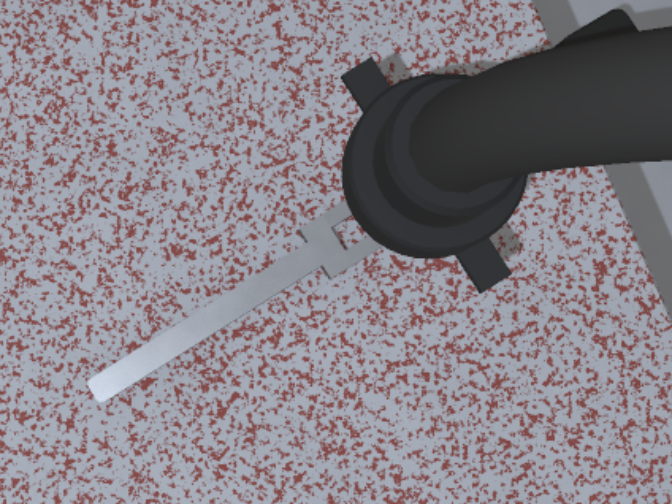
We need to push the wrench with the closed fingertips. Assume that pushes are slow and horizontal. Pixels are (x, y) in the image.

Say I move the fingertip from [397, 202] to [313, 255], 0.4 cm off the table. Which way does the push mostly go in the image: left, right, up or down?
left

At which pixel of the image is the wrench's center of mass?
[243, 299]

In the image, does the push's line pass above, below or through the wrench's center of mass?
Through it

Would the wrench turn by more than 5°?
No.
